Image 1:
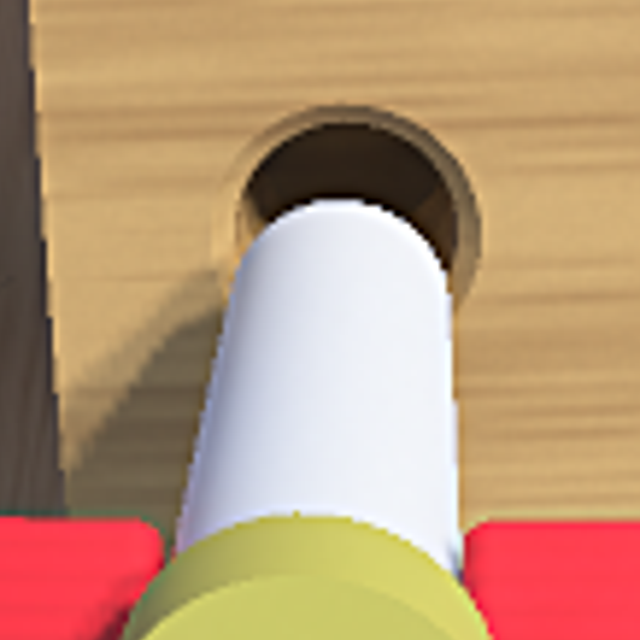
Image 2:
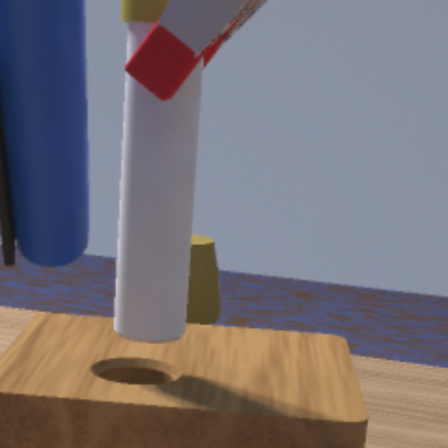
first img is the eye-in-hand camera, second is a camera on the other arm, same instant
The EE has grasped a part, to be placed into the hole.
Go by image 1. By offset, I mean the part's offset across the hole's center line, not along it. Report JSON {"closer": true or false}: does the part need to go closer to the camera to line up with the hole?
{"closer": true}
